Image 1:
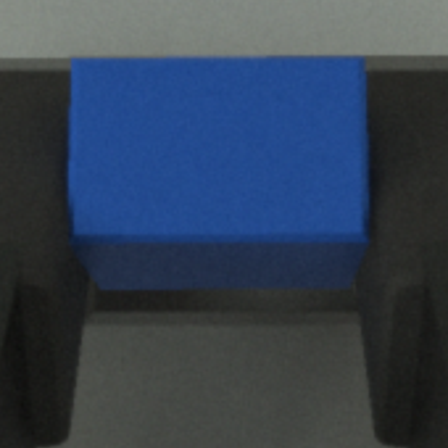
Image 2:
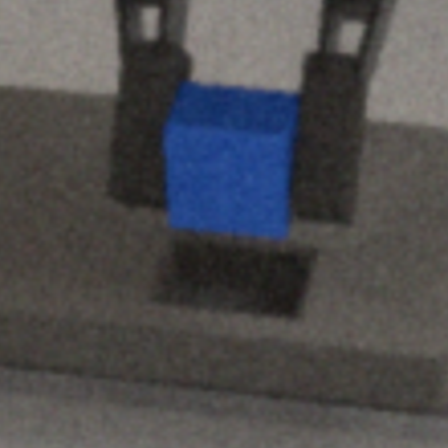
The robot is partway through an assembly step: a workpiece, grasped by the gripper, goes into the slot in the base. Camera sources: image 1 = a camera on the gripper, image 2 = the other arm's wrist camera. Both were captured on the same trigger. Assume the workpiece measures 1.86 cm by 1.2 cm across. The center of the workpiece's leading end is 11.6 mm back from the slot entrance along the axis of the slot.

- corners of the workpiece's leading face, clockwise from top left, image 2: (187, 183), (296, 194), (284, 238), (173, 227)
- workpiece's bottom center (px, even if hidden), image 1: (224, 212)
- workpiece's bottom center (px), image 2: (235, 210)
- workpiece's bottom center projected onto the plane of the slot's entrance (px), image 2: (236, 265)
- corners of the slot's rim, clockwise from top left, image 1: (96, 127), (359, 125), (362, 310), (92, 310)
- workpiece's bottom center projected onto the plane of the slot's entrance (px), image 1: (227, 239)
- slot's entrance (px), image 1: (227, 217)
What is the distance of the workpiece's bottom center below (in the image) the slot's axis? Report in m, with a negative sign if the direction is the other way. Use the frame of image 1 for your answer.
+0.0020
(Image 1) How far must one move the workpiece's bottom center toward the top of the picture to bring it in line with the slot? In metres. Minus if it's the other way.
+0.0020
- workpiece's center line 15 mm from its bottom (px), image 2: (233, 135)
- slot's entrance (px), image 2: (234, 273)
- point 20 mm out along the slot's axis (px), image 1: (221, 161)
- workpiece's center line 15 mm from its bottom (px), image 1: (219, 166)
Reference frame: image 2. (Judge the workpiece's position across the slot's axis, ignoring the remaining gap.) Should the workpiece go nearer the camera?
Yes
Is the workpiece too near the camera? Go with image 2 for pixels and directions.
No
